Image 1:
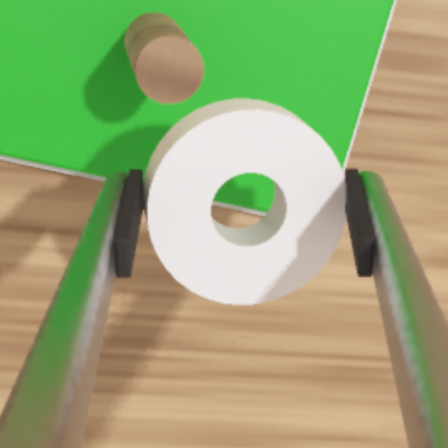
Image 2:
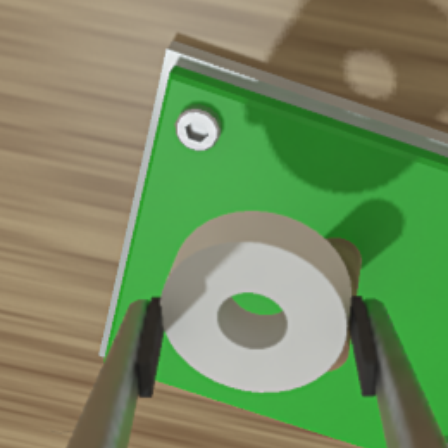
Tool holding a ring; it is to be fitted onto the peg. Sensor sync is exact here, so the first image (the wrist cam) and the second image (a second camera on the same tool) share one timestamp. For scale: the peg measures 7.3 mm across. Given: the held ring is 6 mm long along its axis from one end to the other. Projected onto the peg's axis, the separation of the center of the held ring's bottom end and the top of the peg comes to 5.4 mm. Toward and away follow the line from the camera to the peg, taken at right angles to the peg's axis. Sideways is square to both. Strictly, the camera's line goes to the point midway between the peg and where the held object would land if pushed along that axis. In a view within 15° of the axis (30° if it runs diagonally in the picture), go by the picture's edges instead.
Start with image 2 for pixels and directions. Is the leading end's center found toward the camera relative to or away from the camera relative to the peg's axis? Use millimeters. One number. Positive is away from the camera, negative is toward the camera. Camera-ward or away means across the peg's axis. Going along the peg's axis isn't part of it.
-11
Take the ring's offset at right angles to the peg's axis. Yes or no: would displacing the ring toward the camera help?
No
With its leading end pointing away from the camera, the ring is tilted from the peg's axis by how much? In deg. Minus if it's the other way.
-1
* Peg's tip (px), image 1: (169, 70)
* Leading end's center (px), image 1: (238, 193)
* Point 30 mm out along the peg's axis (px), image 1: (208, 138)
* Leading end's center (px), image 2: (261, 287)
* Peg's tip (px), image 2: (319, 349)
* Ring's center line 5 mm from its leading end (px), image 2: (254, 314)
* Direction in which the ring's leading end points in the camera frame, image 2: [0.16, -0.62, 0.77]
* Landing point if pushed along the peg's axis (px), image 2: (269, 261)
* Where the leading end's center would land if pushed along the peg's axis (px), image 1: (230, 178)
